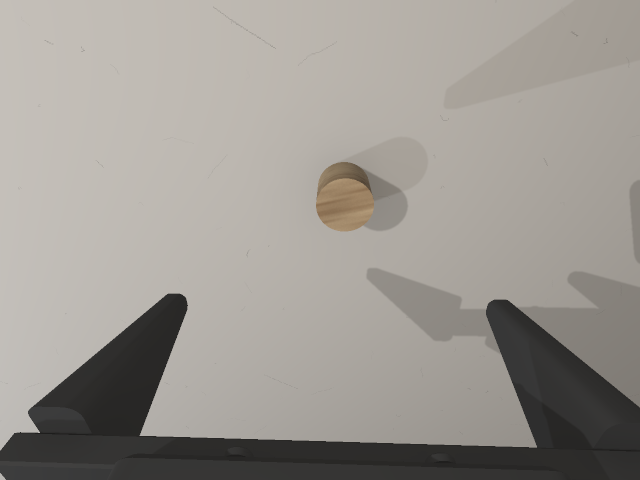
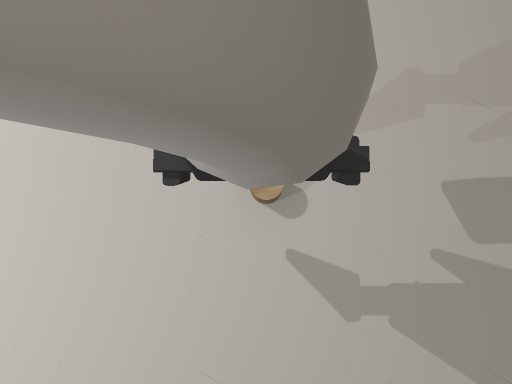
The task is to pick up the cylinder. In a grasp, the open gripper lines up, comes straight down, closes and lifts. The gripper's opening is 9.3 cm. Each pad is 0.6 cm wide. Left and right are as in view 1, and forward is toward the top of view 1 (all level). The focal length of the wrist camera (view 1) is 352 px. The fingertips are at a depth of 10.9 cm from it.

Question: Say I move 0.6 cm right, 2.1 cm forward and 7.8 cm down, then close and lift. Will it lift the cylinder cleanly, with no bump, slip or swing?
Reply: No
